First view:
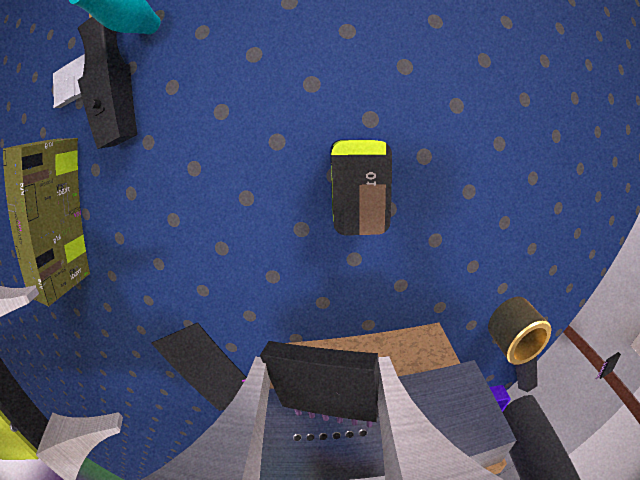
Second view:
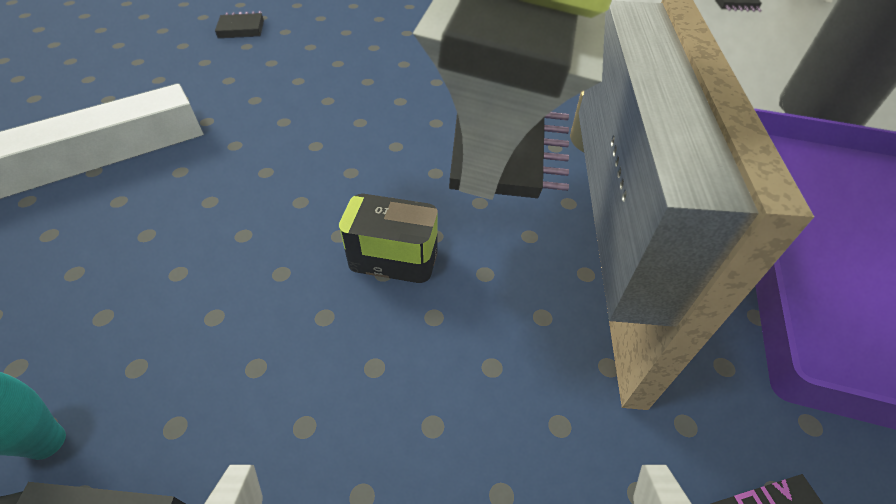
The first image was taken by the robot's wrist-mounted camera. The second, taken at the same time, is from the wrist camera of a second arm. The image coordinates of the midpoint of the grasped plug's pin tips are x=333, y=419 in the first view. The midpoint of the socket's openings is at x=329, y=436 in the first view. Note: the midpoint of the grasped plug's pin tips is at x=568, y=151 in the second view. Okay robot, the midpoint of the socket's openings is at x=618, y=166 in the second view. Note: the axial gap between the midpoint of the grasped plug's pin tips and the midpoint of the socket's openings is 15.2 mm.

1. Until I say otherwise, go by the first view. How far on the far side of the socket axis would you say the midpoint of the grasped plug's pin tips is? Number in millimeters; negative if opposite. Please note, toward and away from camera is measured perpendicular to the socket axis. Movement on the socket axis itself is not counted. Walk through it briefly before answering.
The first view: leading end at x=333, y=419, socket at x=329, y=436
The second view: leading end at x=568, y=151, socket at x=618, y=166
Let g be the gap along the axis, d the offset away from the first view's camera, and s the offset to the right in the first view
s ≈ 2.6 mm
In the first view it looks 5.4 mm out along the axis: 0.51 g + 0.86 d - 0.02 s = 5.4
In the second view it looks 14.9 mm out along the axis: 0.96 g + 0.13 d + 0.24 s = 14.9
Solving: g = 15.2 mm, d = -2.7 mm
=> -2.7
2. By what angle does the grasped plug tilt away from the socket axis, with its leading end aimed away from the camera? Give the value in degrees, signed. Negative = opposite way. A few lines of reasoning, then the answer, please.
If it were straight, the grasped plug would be seen about 34° from end-on
It's seen about 31° from end-on
Its back end leans 34 - 31 = 3° nearer to the camera, so its leading end points further from the camera
=> 3
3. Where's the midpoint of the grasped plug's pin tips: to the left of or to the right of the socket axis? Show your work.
Leading end at x=333, y=419, socket at x=329, y=436
Gap along the axis ≈ 15.2 mm
Pushed straight in, it lands at x=337, y=439
Its miss has a component of 6.8 px to the right
Scale that way ≈ 2.63 px/mm
Offset = 6.8 / 2.63 = 2.6 mm
=> Right
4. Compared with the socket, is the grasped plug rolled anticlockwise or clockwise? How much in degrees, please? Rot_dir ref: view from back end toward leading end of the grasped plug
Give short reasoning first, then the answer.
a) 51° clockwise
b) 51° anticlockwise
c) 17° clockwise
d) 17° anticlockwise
Across its leading end, its midline runs from x=297, y=413 to x=371, y=425
Matched to the socket, that would run from x=294, y=422 to x=372, y=415
So it's rolled about 17° clockwise
=> c
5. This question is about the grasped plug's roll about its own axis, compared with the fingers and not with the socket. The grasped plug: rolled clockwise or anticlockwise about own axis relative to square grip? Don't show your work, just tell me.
Clockwise
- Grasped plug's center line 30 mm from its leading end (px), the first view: x=319, y=366
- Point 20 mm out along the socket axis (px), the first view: x=322, y=408
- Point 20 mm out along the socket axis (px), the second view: x=551, y=161
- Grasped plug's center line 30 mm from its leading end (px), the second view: x=469, y=140
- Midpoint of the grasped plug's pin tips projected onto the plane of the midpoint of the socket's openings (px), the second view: x=618, y=154
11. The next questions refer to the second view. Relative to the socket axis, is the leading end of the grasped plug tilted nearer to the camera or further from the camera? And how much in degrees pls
Further, 2°
